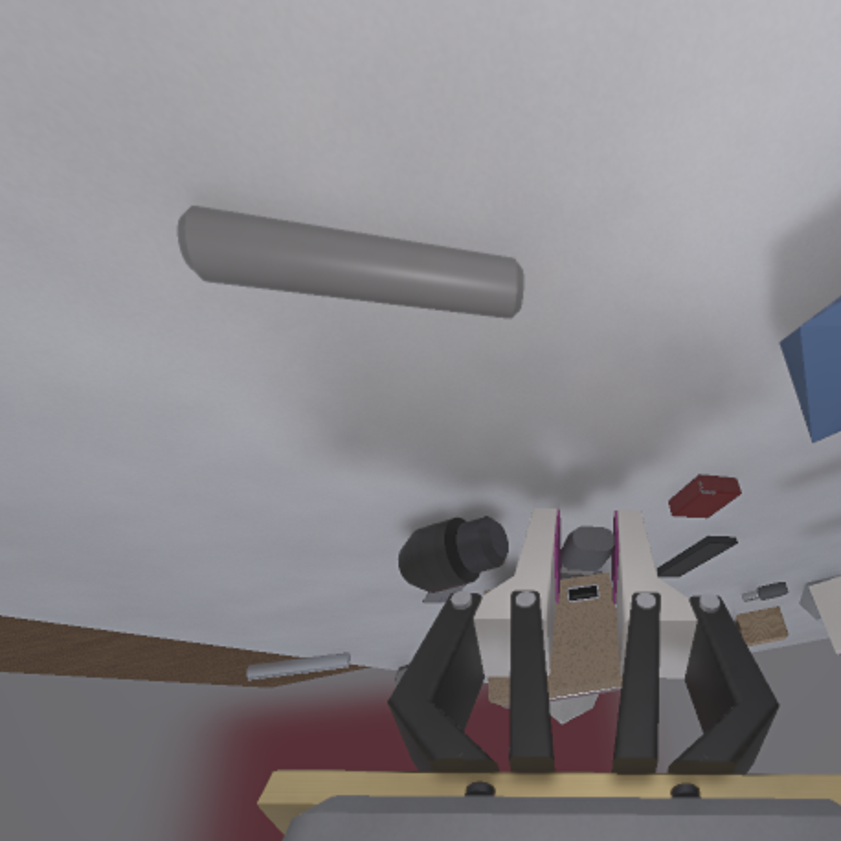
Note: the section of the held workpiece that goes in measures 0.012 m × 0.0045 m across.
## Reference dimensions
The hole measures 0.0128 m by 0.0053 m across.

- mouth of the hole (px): x=583, y=593
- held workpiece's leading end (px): x=575, y=567
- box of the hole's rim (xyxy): [568, 585, 598, 601]
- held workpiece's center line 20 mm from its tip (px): x=586, y=550
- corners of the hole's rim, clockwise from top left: x=568, y=589, x=596, y=585, x=598, y=596, x=569, y=601
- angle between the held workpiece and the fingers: 61°
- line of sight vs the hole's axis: 15°
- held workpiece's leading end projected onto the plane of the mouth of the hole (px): x=577, y=600
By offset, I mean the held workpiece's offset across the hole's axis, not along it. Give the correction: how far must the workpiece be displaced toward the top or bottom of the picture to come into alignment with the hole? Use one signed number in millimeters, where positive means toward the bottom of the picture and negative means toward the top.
-3 mm
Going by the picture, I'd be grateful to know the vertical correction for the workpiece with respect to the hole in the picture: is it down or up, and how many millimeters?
Up, 3 mm
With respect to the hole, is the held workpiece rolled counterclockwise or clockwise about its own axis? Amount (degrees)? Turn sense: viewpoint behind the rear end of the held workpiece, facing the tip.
9° clockwise
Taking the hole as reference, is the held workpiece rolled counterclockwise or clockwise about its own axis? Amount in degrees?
9° clockwise
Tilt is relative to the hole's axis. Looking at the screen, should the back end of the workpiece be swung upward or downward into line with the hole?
upward
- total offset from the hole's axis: 4 mm
